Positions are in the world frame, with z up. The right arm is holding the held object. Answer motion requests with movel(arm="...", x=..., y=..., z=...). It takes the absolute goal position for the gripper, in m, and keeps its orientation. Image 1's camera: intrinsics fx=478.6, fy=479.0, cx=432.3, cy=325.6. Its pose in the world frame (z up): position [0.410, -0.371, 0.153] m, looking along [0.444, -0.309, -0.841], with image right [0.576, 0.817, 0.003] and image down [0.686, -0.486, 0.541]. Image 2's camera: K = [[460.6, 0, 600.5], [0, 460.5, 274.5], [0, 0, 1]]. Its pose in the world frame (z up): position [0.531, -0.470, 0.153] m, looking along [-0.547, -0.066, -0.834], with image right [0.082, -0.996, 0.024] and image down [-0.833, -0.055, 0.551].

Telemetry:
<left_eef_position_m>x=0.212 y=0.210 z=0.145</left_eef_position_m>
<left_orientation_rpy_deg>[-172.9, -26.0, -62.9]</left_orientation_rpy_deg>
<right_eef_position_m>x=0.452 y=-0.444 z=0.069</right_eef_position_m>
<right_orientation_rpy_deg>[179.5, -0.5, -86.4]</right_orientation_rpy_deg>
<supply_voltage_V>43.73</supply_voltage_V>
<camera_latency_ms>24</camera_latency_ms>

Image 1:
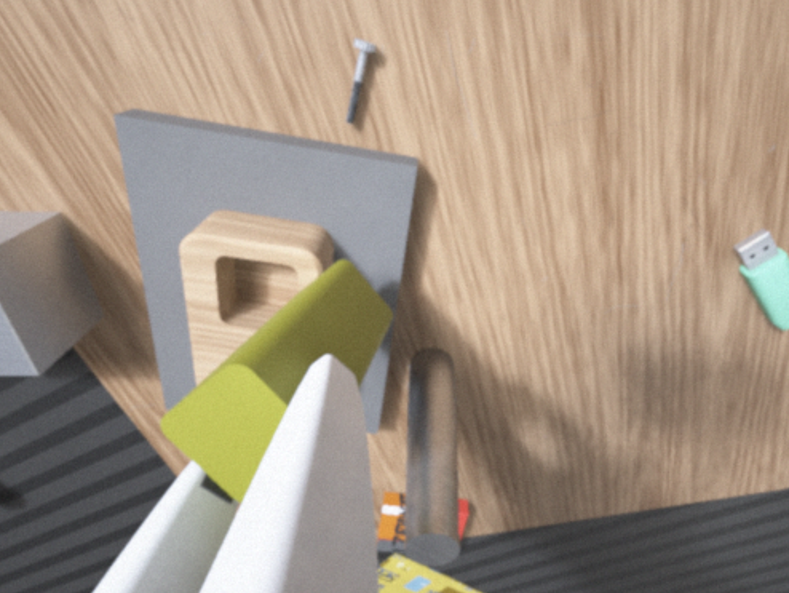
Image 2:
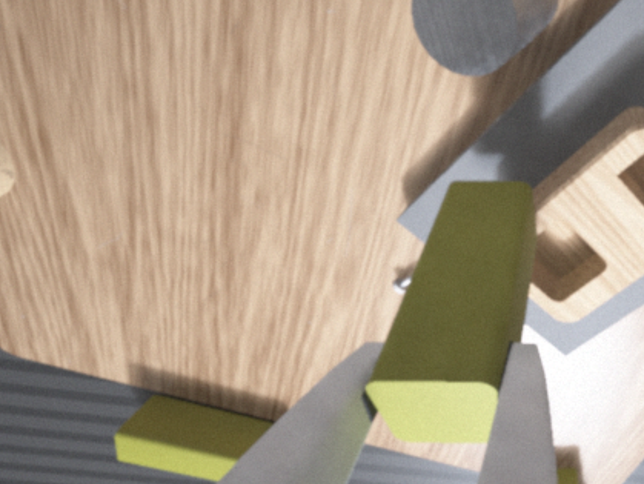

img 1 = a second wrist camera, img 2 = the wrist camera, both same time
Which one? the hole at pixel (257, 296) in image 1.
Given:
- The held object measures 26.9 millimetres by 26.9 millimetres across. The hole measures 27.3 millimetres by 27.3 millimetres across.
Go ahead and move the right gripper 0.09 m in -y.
movel(arm="right", x=0.452, y=-0.534, z=0.069)
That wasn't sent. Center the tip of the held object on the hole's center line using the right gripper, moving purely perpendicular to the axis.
movel(arm="right", x=0.432, y=-0.466, z=0.069)
